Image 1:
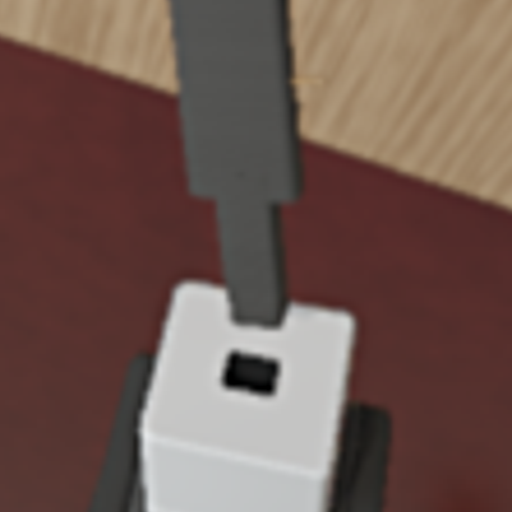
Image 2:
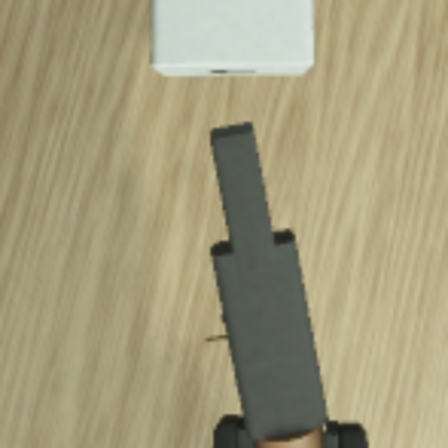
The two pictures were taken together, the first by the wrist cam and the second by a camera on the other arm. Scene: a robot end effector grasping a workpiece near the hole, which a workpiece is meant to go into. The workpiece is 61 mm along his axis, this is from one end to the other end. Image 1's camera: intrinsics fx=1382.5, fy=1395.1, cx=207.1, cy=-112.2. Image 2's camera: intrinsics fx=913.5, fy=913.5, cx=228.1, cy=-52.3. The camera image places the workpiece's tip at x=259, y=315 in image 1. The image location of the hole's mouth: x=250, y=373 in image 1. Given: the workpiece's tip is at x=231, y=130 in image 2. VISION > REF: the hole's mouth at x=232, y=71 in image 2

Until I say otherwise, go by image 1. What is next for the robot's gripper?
Swing the workpiece's back end 6° to the right and 21° toward the viewer, pivoting on its tip. Move the workpiece 0.7 mm to the left and 2.5 mm toward the viewer. Then push it straight in.
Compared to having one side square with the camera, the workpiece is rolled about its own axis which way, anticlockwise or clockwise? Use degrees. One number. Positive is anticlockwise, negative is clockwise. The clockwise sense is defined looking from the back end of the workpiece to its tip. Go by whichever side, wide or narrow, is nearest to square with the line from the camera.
-17
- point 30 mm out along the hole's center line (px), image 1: x=256, y=205
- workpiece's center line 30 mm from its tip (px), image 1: x=233, y=50
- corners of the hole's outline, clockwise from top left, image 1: x=227, y=347, x=283, y=359, x=275, y=400, x=217, y=388
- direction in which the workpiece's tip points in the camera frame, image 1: [0.10, 0.92, 0.38]
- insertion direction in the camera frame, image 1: [0.01, 0.73, 0.69]
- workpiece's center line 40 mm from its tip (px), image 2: x=286, y=417
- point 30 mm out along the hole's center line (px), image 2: x=235, y=326
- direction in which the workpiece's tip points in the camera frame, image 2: [-0.18, -0.97, -0.13]
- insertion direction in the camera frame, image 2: [-0.01, -0.98, 0.20]
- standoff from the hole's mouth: 7.2 mm
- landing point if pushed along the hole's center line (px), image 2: x=230, y=72
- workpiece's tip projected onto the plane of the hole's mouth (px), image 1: x=258, y=351
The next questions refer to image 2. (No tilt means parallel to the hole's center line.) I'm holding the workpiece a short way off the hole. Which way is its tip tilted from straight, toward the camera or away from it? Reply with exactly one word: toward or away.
toward
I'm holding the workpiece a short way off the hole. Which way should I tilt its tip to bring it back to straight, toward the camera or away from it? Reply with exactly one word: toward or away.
away
